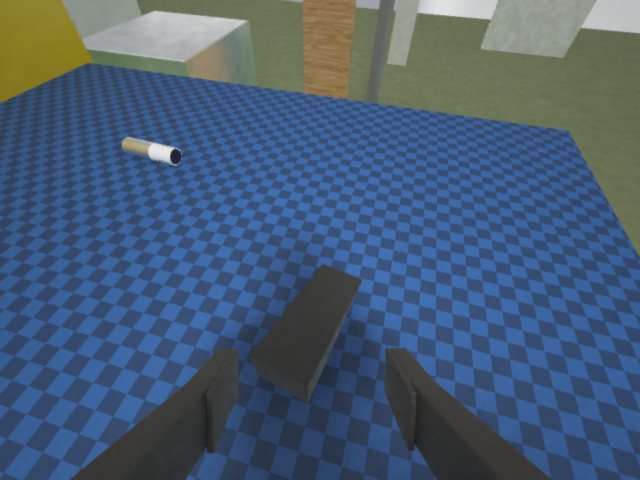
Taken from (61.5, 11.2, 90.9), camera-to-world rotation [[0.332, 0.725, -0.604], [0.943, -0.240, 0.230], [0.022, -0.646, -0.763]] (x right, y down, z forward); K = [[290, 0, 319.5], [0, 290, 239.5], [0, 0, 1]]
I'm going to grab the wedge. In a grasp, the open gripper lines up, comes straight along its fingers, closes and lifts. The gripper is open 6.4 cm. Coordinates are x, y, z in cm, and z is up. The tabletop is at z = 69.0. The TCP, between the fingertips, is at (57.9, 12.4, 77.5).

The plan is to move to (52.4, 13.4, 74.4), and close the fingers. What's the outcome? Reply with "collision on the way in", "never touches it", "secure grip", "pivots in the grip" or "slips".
never touches it

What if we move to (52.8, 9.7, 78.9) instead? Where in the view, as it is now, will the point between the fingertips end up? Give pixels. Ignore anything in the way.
(226, 278)

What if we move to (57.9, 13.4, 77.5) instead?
(332, 363)

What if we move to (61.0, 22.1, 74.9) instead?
(506, 382)

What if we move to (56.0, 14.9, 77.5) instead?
(346, 315)

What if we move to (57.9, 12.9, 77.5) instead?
(321, 367)

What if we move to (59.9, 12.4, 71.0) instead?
(323, 441)

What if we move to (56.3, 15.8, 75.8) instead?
(361, 331)

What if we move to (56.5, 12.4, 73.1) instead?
(304, 371)
